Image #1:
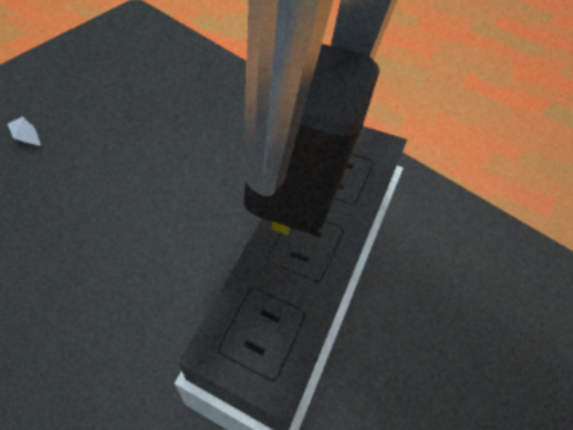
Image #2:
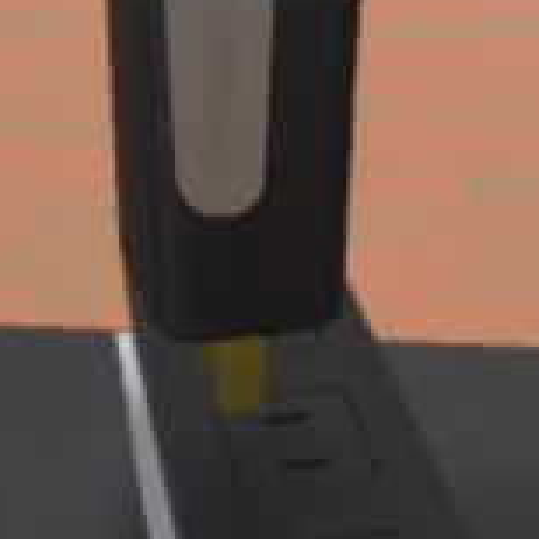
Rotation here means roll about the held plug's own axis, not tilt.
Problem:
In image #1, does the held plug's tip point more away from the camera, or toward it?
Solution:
away
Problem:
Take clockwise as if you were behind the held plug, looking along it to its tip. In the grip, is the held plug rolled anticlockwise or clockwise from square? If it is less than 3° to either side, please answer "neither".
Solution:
anticlockwise
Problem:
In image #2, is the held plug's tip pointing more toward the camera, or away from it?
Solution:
away
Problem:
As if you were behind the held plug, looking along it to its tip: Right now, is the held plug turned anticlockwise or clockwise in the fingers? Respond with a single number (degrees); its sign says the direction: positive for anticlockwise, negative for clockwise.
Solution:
17
